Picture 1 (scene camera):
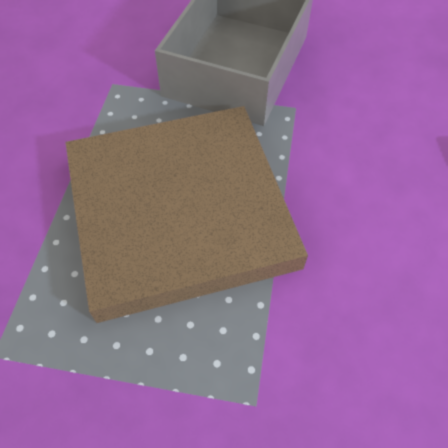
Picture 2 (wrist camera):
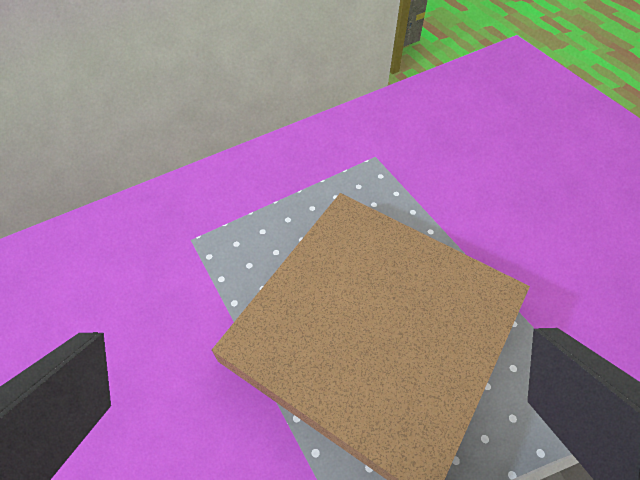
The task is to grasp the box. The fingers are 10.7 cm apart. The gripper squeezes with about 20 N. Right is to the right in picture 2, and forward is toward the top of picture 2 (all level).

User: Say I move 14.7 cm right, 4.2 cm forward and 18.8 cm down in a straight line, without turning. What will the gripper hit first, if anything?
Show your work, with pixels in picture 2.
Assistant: Path of the gripper's tip: (319, 367) to (545, 398)
Height above the table: 22.9 cm to 4.1 cm
Nothing is in the way.
Answer: Nothing
